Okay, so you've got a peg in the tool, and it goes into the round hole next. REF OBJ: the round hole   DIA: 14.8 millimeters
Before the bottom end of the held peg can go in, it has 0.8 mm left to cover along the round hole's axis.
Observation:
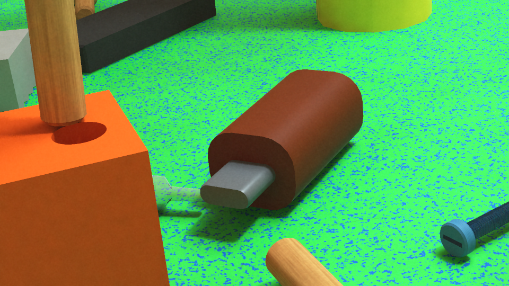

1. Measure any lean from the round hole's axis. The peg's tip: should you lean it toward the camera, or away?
away

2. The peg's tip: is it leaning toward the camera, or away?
toward

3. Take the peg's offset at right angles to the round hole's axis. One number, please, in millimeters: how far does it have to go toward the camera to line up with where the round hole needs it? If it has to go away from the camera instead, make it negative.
+8.9 mm

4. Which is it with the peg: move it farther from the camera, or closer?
Move it closer to the camera, 8.9 mm.

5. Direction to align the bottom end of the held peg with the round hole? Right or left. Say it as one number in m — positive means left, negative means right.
-0.0032

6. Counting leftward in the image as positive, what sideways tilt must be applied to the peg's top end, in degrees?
4°
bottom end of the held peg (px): [64, 120]
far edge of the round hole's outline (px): [76, 123]
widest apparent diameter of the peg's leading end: 35 px
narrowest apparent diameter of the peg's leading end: 11 px
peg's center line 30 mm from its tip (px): [50, 13]
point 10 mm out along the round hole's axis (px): [72, 98]
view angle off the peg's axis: 72°
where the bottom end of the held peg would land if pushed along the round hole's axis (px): [65, 123]
